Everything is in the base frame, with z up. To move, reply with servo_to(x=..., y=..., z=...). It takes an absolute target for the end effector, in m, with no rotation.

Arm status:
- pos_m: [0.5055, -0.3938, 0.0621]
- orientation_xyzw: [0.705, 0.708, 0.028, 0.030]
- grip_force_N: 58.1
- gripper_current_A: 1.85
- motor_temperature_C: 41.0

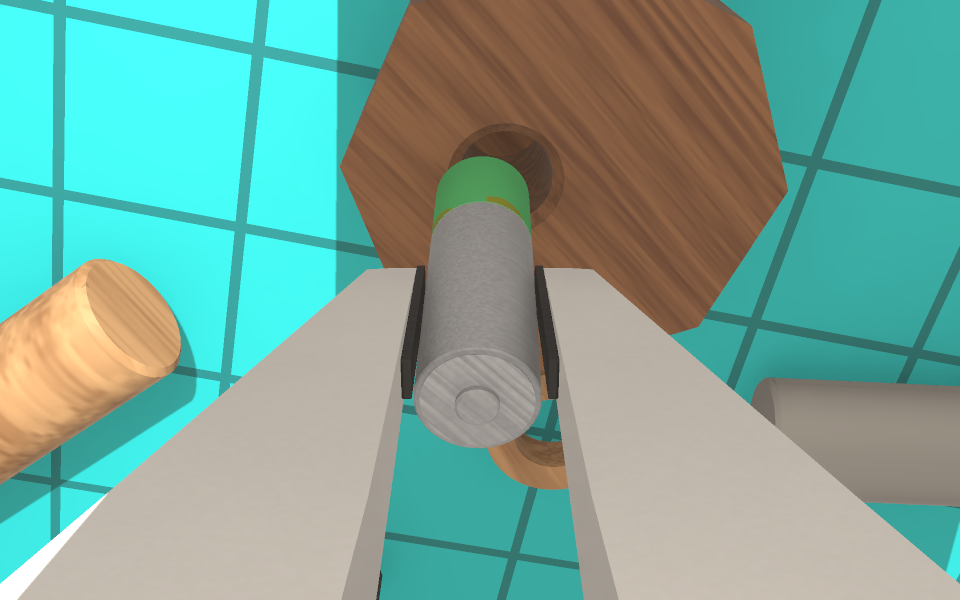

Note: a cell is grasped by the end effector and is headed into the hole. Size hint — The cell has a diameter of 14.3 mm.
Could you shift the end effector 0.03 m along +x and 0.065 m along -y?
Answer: servo_to(x=0.5355, y=-0.4588, z=0.0621)
